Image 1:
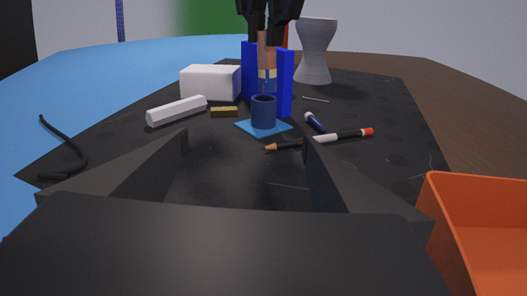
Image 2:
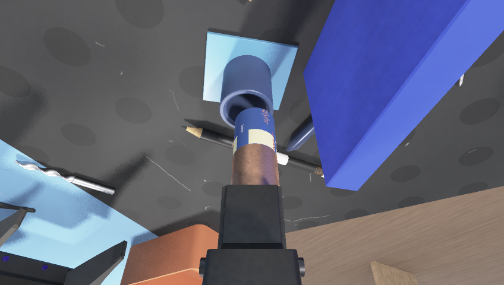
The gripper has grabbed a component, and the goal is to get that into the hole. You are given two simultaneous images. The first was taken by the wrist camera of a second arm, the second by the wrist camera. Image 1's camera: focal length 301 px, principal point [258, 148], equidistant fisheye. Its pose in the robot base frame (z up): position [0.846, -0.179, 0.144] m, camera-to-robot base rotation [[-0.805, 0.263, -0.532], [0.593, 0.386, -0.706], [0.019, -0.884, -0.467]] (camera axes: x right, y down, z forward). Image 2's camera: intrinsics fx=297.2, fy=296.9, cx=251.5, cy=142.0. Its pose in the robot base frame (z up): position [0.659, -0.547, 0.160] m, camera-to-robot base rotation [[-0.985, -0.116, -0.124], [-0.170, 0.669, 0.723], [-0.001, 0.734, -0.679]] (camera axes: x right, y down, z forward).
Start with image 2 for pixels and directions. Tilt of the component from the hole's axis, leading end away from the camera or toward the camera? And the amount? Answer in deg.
Away, 4°
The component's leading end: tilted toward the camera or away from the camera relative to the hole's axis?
Away
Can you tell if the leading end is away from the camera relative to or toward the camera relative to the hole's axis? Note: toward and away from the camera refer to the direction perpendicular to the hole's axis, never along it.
Away
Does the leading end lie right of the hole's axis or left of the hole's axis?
Right
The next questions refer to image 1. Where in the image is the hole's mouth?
[264, 97]
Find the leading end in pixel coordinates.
[267, 91]
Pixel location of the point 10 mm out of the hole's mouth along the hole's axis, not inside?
[264, 89]
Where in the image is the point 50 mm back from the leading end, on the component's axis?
[266, 48]
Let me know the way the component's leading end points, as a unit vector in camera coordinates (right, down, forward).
[0.03, 0.91, 0.42]
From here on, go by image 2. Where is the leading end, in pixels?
[254, 122]
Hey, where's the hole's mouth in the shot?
[246, 111]
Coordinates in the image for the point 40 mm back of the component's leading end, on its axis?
[255, 180]
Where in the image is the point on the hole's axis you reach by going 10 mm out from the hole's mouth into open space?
[246, 124]
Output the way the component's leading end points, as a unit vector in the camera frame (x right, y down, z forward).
[0.00, -0.68, 0.73]
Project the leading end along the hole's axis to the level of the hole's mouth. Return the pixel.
[254, 113]
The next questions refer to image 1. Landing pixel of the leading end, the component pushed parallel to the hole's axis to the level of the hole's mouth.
[267, 97]
